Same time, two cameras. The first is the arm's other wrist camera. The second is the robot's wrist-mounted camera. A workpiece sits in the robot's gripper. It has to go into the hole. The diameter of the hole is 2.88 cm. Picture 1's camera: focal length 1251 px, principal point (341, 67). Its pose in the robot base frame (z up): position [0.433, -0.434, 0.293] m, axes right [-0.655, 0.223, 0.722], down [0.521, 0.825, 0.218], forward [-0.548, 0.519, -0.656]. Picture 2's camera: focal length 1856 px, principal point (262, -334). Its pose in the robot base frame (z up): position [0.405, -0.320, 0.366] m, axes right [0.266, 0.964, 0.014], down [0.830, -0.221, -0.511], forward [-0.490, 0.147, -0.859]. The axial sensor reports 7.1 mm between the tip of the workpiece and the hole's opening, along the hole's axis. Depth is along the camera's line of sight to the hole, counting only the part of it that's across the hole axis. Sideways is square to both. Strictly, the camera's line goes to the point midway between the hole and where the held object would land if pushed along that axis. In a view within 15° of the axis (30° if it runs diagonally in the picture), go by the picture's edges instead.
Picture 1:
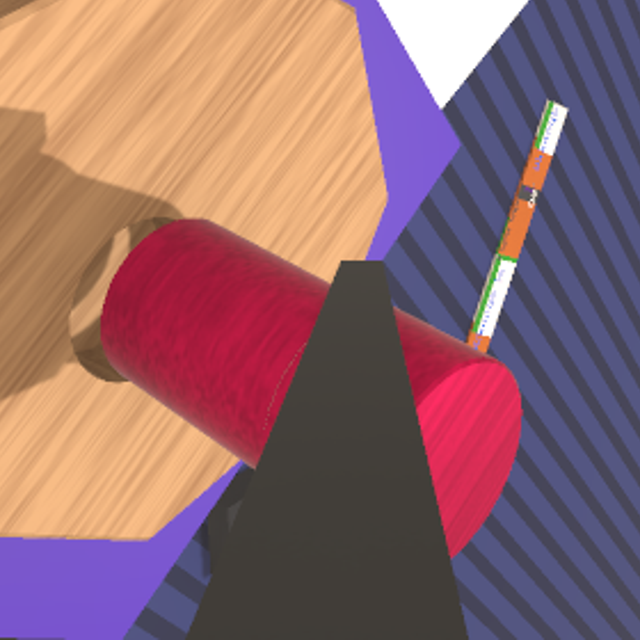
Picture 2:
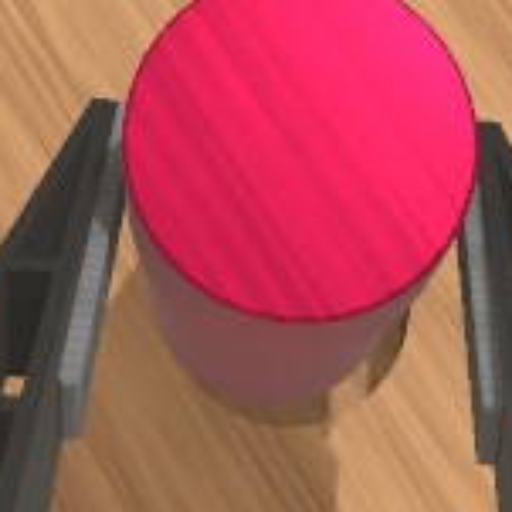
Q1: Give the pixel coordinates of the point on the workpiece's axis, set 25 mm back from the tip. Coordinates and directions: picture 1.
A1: (276, 363)
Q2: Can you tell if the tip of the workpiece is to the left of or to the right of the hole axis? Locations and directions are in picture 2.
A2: left
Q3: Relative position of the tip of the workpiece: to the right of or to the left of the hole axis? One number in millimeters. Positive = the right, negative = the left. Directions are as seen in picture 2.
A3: -2.2
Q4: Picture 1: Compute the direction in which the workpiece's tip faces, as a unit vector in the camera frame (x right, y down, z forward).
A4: [-0.70, -0.25, 0.67]
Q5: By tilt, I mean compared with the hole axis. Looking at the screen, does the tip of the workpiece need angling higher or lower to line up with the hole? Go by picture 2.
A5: Lower
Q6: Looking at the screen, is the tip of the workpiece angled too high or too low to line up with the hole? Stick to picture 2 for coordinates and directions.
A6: Too high
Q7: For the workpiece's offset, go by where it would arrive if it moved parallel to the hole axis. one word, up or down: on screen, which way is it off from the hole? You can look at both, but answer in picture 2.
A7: up
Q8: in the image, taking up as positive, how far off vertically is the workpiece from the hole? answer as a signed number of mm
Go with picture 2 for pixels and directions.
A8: +1.1 mm
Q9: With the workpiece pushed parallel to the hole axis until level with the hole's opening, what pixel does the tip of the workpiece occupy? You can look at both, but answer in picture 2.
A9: (269, 286)
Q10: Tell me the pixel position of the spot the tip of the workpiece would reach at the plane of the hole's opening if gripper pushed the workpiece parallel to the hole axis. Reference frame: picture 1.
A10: (146, 286)
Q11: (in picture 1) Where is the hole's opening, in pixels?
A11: (142, 300)
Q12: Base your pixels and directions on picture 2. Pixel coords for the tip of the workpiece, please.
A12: (270, 272)
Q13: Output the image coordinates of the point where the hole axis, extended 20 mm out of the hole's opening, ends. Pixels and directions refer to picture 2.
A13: (292, 256)
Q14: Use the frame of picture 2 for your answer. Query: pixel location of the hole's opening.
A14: (288, 296)
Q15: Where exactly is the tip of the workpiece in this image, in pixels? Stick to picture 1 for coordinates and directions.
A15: (173, 300)
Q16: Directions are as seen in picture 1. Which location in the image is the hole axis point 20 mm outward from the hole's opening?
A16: (221, 343)
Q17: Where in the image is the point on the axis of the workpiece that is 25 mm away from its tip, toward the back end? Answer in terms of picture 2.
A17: (281, 224)
